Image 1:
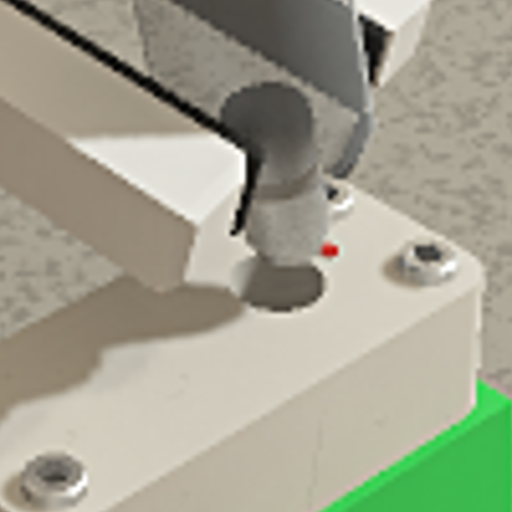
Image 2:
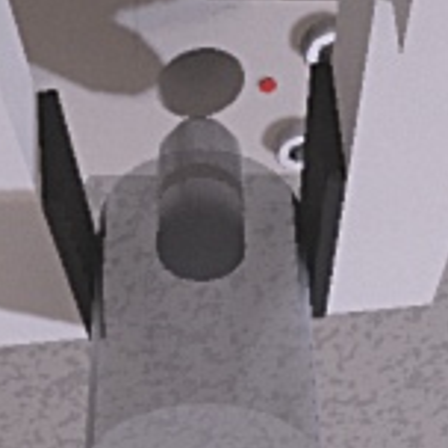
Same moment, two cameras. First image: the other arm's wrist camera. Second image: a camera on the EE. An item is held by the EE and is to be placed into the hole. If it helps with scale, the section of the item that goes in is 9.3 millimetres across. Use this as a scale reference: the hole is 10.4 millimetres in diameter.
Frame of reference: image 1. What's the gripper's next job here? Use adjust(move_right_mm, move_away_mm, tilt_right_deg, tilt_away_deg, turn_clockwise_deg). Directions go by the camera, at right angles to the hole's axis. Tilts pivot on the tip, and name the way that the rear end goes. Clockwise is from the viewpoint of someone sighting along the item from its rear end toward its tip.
adjust(-1.4, 2.2, 10, 4, 0)
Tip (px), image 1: (290, 246)
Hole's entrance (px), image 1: (276, 281)
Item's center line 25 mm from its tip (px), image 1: (253, 51)
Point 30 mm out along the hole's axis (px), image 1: (282, 40)
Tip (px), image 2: (199, 139)
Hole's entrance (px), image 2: (200, 83)
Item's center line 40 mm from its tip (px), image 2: (202, 419)
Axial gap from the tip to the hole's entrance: 6.2 mm
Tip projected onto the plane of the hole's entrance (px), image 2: (191, 100)
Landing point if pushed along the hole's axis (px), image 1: (289, 294)

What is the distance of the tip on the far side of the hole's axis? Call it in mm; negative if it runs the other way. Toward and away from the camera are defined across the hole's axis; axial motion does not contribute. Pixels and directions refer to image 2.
2.1

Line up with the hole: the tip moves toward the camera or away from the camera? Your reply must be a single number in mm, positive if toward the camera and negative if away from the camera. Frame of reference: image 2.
2.1
